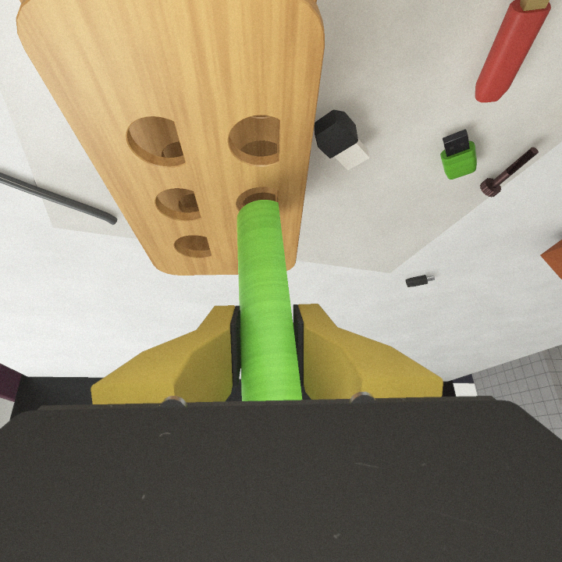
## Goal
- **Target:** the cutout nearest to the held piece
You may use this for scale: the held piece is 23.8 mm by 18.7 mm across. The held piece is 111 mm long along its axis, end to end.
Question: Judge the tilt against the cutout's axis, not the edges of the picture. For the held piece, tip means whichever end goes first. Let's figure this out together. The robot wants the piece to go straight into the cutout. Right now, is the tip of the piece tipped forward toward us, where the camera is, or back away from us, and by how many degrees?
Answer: Back away from us, 9 degrees.

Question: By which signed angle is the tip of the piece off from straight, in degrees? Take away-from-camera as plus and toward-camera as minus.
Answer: +9°

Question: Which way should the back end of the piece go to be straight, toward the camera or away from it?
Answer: Away from the camera, by 9°.

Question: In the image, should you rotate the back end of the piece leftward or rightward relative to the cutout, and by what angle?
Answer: Leftward, 3°

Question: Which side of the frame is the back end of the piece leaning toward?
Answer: Right

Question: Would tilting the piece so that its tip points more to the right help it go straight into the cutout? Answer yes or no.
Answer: yes
